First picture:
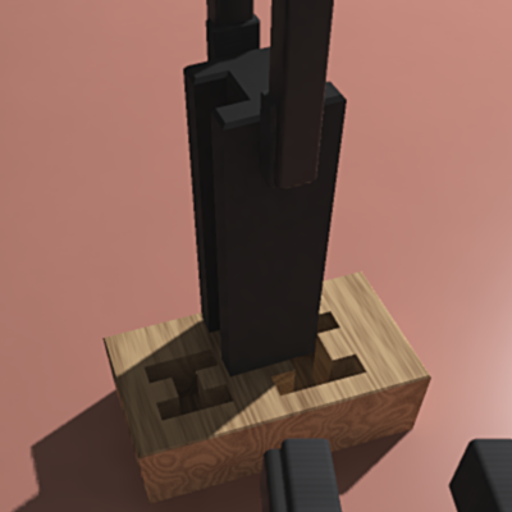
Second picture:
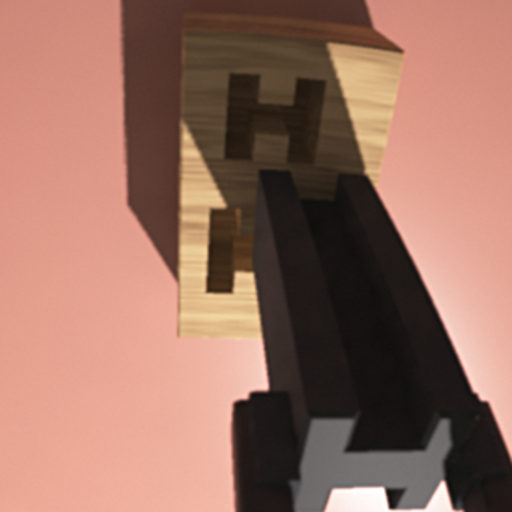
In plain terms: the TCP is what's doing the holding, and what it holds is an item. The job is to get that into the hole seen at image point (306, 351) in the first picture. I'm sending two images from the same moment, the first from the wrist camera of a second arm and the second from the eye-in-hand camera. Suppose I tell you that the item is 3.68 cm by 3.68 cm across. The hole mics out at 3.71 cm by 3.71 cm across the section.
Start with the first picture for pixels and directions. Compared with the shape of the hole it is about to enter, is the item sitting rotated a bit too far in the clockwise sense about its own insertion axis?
No
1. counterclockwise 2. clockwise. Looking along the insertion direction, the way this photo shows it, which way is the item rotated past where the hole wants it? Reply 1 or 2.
1
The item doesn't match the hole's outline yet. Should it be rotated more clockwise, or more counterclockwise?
It should be rotated more clockwise.
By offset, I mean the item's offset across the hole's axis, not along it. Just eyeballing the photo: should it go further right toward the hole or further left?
It should go further right.
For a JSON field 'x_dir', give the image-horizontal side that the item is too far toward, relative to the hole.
left
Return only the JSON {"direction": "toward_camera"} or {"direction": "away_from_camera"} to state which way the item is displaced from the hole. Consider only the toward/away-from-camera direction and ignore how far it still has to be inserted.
{"direction": "away_from_camera"}
